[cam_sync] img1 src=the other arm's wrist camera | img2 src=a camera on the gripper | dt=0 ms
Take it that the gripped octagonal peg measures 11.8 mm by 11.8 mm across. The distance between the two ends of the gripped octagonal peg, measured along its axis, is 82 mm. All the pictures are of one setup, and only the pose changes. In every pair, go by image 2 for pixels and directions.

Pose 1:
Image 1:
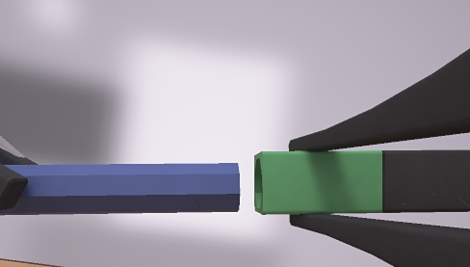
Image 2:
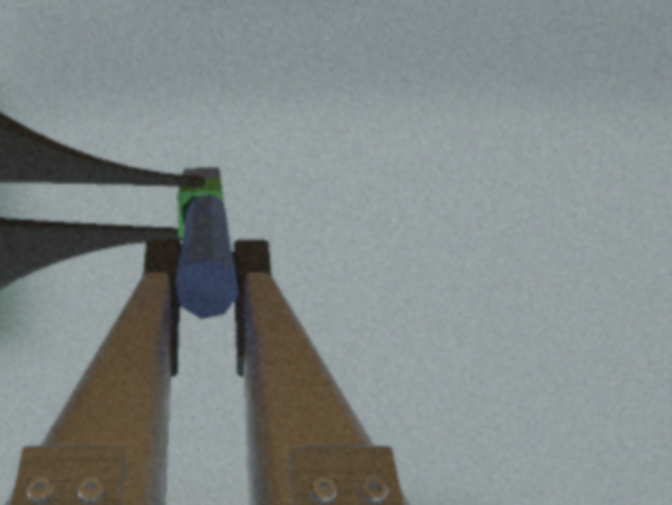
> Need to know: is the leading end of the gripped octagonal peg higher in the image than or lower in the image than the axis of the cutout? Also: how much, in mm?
Higher, 1.2 mm
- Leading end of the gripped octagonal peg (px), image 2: [207, 213]
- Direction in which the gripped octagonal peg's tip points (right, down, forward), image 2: [0.00, -0.24, 0.97]

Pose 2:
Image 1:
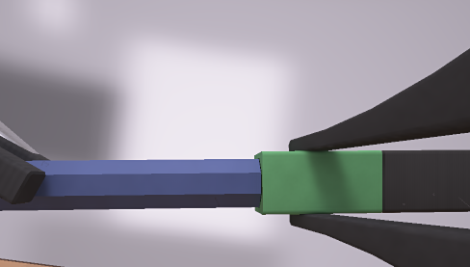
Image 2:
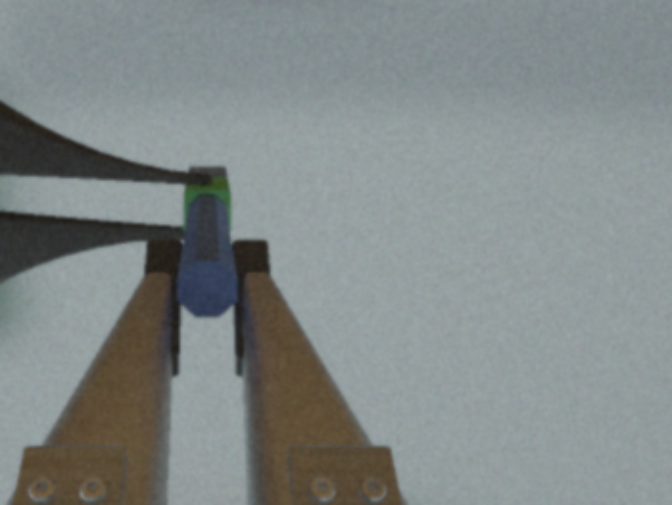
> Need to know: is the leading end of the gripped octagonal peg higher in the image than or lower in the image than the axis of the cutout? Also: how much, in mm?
0.0 mm
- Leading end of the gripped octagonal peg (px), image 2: [207, 213]
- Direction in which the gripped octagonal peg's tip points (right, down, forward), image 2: [0.00, -0.24, 0.97]

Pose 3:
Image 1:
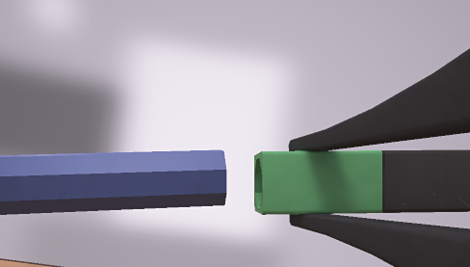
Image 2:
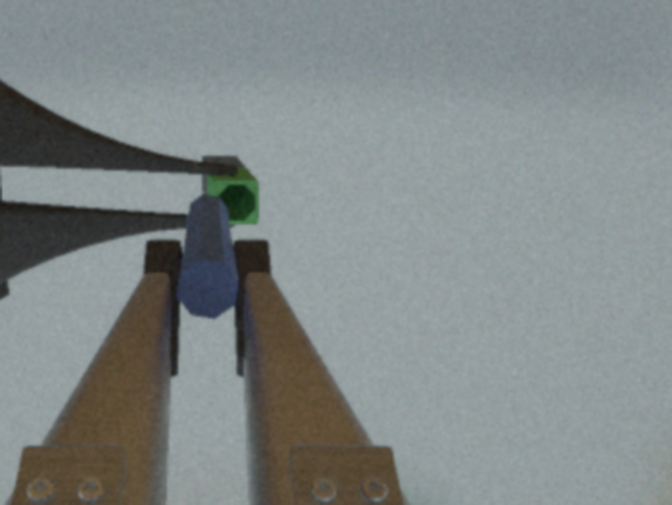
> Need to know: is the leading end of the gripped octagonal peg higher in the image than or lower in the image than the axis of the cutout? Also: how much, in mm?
Lower, 1.4 mm
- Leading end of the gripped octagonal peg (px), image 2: [207, 213]
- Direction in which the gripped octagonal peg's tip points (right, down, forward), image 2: [0.00, -0.24, 0.97]

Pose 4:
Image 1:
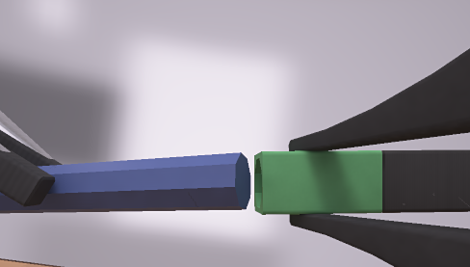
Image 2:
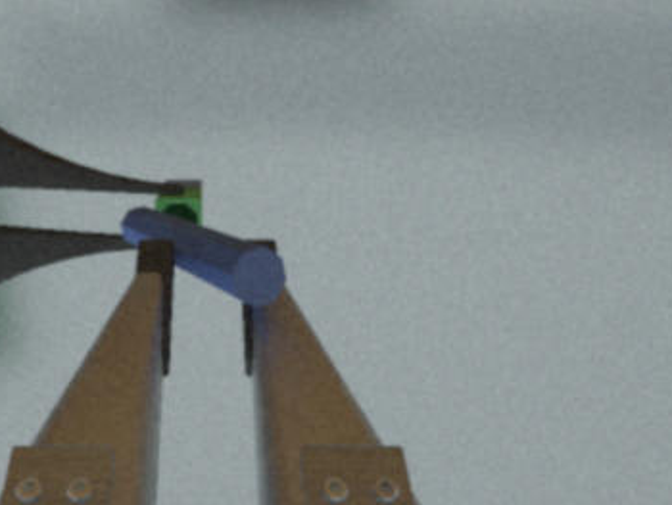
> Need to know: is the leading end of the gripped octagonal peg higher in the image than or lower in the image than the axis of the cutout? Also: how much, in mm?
Lower, 0.4 mm
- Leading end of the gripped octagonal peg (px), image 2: [140, 226]
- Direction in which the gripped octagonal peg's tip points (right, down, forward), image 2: [-0.38, -0.16, 0.91]
